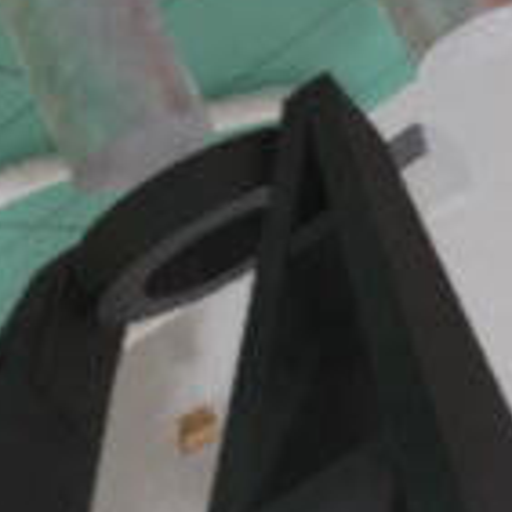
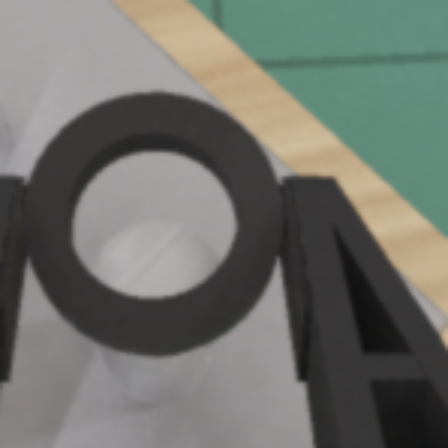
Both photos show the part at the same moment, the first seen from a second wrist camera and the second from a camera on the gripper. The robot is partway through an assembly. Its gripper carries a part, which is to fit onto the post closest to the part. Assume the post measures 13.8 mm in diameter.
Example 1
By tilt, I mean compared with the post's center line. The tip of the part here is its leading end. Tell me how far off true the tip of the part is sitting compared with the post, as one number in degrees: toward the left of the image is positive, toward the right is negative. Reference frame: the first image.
2.7°
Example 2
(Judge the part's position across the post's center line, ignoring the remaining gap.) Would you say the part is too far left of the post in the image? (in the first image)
No
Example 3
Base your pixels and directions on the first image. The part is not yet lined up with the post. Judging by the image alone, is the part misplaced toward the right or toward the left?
Toward the right
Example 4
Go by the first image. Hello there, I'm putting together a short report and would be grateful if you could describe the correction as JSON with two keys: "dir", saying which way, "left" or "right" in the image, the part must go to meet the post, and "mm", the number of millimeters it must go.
{"dir": "left", "mm": 2.4}
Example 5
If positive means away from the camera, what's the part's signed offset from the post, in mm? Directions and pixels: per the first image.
+4.3 mm
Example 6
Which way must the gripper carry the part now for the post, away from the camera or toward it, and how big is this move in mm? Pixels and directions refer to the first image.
Toward the camera, 4.3 mm.
